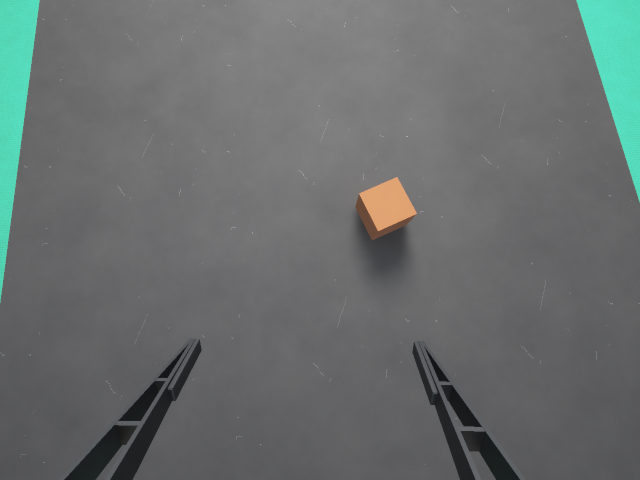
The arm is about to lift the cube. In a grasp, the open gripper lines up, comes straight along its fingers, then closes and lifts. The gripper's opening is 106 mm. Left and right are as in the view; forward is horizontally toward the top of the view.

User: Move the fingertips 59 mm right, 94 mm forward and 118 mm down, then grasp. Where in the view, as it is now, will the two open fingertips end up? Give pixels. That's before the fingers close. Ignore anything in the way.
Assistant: (321, 224) and (437, 224)

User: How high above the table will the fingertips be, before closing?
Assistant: 11 mm

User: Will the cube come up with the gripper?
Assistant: No.

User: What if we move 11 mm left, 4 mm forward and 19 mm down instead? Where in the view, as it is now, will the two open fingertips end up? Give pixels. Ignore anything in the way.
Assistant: (194, 333) and (382, 335)

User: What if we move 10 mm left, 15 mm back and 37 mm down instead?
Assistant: (206, 363) and (381, 365)
